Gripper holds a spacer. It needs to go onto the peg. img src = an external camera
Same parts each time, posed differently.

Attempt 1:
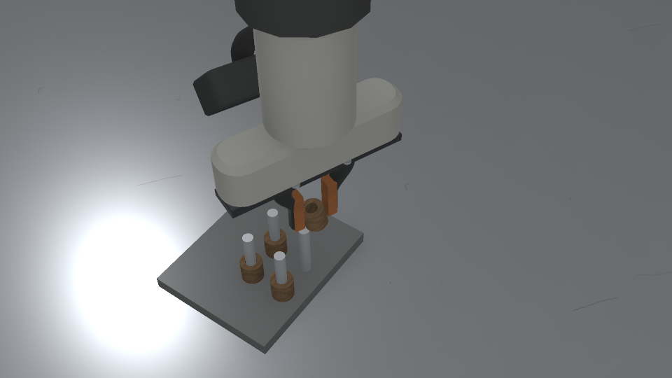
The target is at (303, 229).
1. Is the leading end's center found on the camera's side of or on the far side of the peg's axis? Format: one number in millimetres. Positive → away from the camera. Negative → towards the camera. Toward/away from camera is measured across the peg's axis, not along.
-2.5

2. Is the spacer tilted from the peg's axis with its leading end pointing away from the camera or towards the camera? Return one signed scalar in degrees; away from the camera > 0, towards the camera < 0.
5

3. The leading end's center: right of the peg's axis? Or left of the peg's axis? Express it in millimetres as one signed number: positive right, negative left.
8.1

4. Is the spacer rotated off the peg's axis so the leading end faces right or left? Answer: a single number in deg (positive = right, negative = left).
10

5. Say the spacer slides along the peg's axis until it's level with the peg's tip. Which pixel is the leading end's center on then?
(316, 232)

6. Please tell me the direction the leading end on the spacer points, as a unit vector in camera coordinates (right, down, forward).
[0.18, 0.59, 0.78]

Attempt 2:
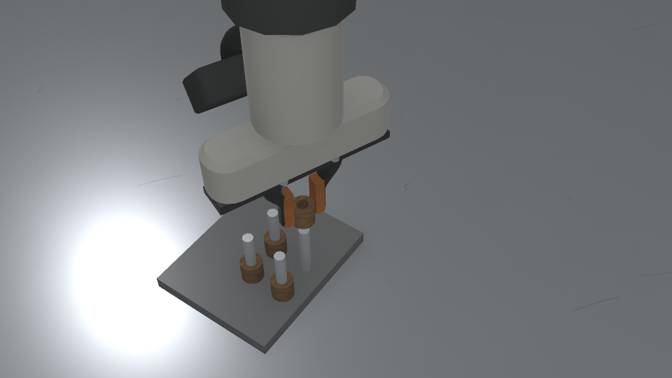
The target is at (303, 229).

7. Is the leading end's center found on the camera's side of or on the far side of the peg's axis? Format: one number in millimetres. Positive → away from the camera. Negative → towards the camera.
0.0

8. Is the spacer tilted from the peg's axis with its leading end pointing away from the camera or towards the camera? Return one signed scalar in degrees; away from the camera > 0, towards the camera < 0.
0

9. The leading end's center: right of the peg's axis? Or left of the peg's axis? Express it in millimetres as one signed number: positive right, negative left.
0.0

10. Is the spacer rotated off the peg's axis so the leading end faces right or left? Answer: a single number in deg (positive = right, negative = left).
0

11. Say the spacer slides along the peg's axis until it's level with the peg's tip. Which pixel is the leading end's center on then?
(303, 229)

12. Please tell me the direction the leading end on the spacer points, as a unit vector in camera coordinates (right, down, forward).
[0.01, 0.68, 0.74]

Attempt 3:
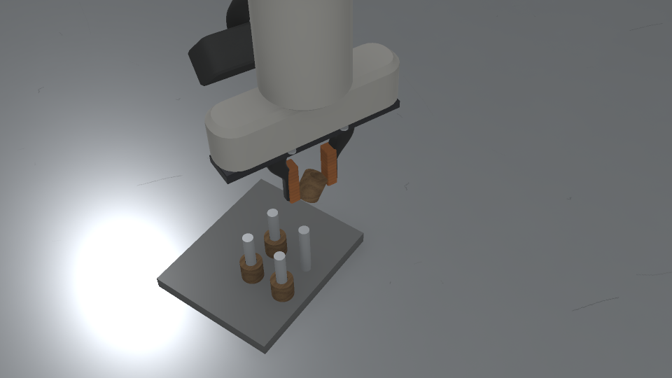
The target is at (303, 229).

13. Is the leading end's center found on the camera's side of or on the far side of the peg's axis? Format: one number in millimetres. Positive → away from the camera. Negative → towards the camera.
2.8

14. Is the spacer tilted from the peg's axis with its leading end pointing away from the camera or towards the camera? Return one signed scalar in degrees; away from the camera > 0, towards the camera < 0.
-17

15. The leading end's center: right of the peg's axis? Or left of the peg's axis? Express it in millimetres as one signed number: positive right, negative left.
2.8

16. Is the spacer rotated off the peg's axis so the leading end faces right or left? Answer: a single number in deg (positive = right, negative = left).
-25

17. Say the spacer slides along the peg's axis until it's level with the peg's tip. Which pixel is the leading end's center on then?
(308, 226)

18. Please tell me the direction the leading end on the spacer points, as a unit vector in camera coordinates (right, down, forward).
[-0.40, 0.80, 0.44]

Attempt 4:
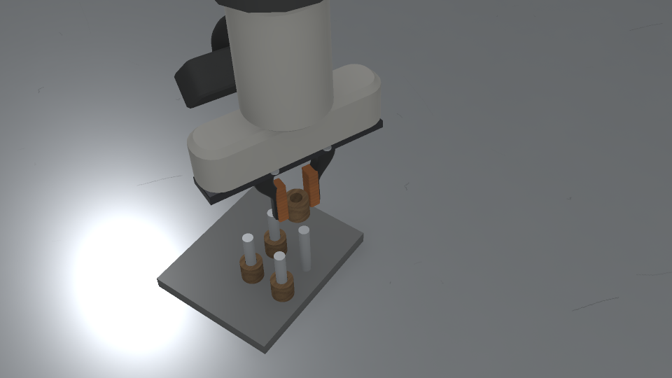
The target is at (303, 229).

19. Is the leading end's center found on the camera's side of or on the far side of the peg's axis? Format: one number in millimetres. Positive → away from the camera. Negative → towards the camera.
-1.3

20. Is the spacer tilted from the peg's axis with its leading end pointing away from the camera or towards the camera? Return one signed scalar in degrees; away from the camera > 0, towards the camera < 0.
1

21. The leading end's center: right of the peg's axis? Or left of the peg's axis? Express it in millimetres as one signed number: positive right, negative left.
-3.0

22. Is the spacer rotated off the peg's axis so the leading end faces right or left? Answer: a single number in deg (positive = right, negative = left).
2

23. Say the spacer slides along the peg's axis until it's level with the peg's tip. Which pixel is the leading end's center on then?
(299, 231)

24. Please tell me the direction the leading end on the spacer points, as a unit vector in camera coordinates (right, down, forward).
[0.04, 0.66, 0.75]

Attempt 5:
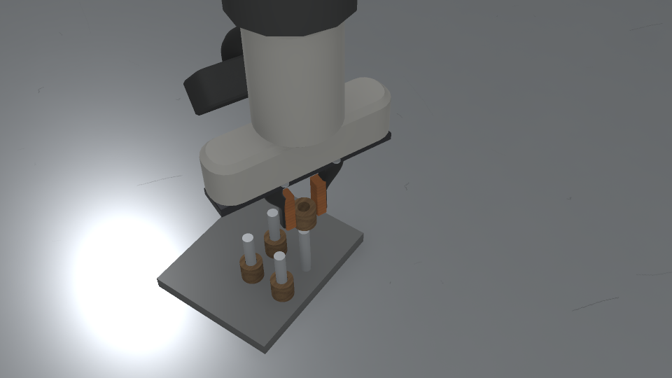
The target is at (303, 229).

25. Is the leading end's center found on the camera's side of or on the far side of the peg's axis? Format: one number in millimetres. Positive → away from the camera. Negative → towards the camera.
-1.4

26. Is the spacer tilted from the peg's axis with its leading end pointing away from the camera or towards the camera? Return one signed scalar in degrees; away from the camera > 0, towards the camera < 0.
3

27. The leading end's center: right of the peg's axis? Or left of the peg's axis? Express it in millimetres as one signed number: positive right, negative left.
0.9

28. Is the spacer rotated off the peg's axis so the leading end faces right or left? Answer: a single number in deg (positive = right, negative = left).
1

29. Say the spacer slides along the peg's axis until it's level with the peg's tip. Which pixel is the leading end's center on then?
(305, 231)

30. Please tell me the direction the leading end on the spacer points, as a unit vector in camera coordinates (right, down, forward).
[0.02, 0.64, 0.77]

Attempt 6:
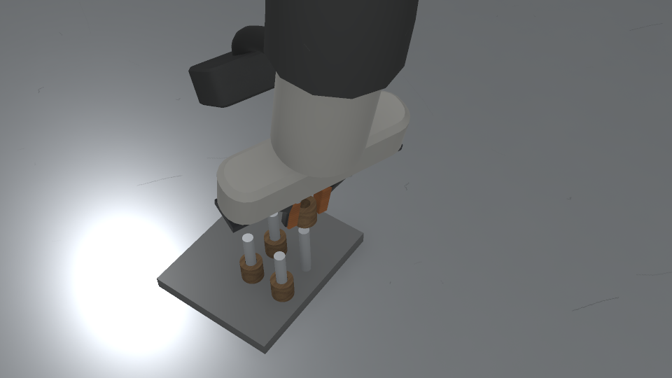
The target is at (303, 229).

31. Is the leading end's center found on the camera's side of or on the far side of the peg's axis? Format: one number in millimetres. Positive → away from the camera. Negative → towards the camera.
-1.6

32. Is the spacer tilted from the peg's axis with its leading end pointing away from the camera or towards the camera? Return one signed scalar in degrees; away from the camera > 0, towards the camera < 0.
0

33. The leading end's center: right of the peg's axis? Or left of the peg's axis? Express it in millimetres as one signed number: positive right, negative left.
1.1

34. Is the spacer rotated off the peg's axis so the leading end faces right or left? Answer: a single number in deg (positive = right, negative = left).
0

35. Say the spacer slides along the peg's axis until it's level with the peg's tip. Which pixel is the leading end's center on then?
(305, 231)

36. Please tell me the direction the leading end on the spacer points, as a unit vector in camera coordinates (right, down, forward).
[0.01, 0.68, 0.74]

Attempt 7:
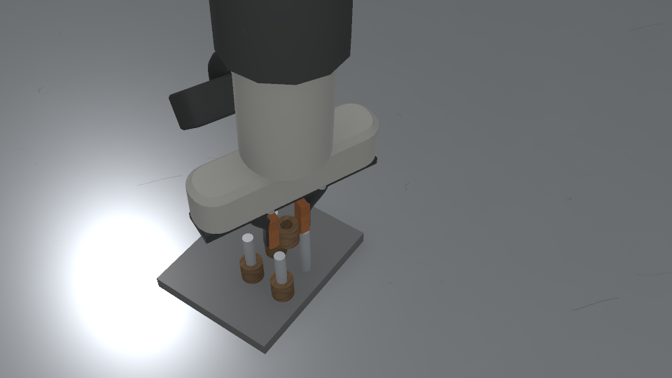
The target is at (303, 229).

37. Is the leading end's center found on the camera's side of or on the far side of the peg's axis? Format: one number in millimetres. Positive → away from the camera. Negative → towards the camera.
-7.3

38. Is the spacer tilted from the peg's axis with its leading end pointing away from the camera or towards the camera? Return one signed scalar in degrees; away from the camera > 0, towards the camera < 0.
0

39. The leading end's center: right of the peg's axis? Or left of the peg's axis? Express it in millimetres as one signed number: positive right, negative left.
-10.5

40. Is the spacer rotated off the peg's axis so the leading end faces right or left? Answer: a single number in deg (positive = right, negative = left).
1

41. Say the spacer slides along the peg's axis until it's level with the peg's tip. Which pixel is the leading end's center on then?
(287, 240)

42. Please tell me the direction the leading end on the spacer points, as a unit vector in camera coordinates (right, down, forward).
[0.02, 0.67, 0.74]

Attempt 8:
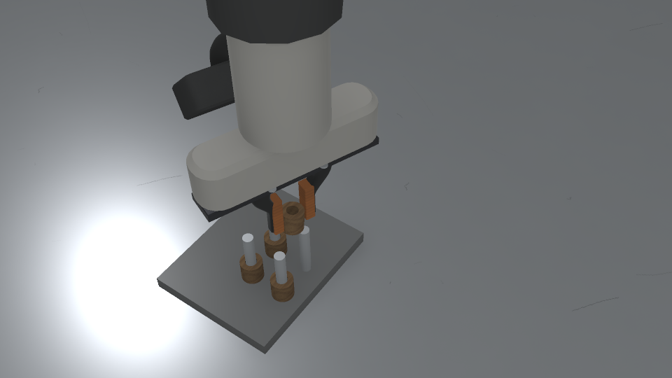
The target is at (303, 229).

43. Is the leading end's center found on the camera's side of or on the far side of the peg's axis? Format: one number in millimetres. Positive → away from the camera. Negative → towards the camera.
-2.4

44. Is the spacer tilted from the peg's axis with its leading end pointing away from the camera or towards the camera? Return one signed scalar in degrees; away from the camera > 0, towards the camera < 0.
-2

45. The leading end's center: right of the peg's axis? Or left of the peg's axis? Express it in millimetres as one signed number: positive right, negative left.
-7.2

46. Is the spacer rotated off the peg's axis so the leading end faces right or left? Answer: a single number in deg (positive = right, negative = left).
-4

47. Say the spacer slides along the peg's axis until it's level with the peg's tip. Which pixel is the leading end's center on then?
(292, 233)

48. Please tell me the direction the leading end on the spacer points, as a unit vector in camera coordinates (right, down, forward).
[-0.05, 0.71, 0.71]
